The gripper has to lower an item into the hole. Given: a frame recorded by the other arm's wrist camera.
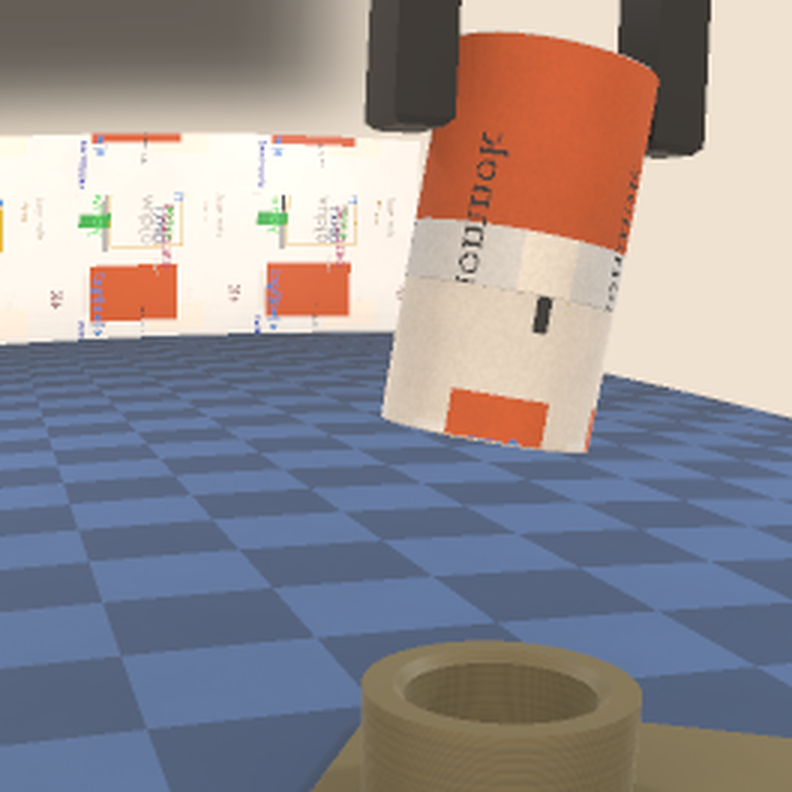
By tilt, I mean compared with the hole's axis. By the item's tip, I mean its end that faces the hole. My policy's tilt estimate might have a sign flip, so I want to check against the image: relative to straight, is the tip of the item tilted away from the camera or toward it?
The tip is tilted toward the camera.

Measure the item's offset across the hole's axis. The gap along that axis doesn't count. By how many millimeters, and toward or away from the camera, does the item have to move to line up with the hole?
6.2 mm away from the camera.

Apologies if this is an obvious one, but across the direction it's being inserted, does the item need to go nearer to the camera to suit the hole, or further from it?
further

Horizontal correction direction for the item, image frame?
right

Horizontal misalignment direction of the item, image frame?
left

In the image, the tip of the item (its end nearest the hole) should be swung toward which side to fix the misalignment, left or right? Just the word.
right

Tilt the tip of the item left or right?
Right
